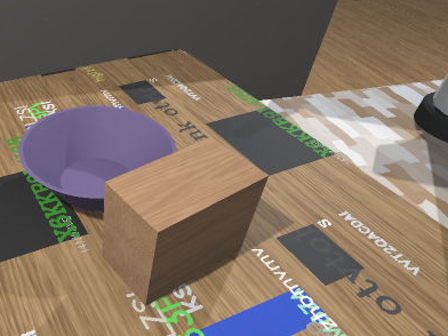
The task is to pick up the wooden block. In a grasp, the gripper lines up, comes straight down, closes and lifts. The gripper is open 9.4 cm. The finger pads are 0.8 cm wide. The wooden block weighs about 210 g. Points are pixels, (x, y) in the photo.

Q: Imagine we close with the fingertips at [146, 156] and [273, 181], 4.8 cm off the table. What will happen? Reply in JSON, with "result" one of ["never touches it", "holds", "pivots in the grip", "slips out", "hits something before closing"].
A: {"result": "slips out"}
